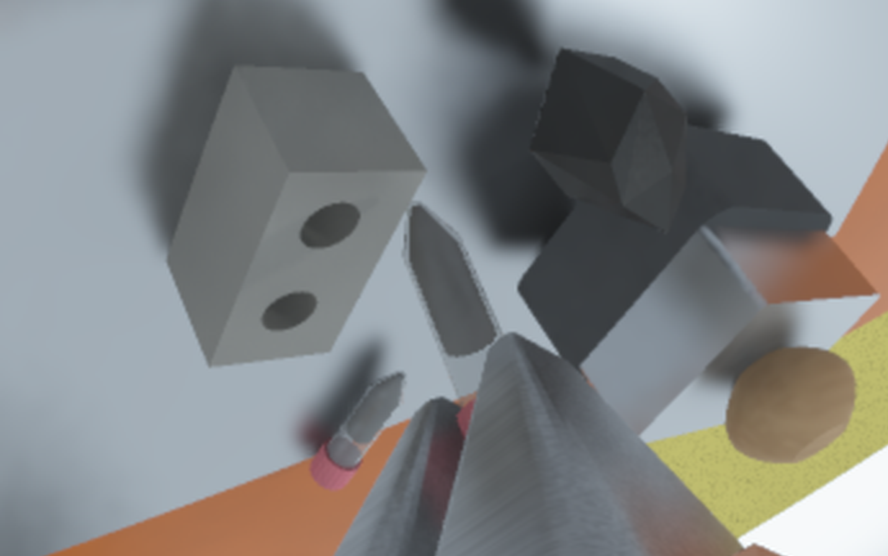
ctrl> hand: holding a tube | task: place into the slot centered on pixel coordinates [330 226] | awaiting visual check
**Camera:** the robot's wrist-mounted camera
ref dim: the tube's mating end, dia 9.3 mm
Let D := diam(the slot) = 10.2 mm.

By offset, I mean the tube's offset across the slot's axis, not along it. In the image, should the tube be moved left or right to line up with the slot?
Left
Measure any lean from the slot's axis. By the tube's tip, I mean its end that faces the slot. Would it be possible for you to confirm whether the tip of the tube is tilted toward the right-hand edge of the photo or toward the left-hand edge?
It is tilted toward the right-hand edge.
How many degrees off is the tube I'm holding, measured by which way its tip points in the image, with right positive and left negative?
8.0°
